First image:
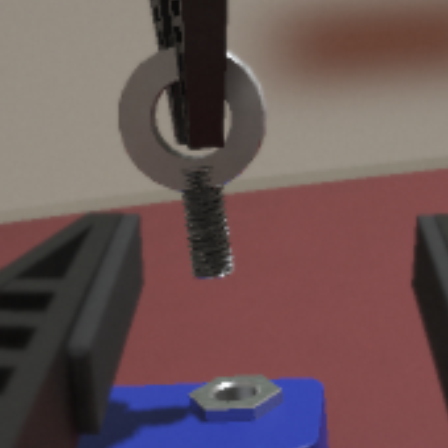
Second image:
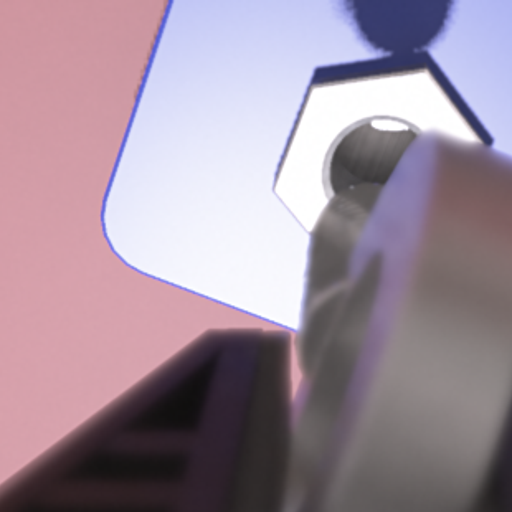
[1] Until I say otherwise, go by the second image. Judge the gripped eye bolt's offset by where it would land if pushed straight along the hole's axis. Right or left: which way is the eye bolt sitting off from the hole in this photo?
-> left

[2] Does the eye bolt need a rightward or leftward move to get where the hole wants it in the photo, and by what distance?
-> Rightward, 1.2 mm

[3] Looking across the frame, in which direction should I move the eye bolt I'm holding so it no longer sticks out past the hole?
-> To the right.

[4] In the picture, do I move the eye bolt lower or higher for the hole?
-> Move it lower in the picture.

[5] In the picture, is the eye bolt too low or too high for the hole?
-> It's too high in the picture.

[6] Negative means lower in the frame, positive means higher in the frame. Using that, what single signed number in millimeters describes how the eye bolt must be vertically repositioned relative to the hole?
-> -2.1 mm
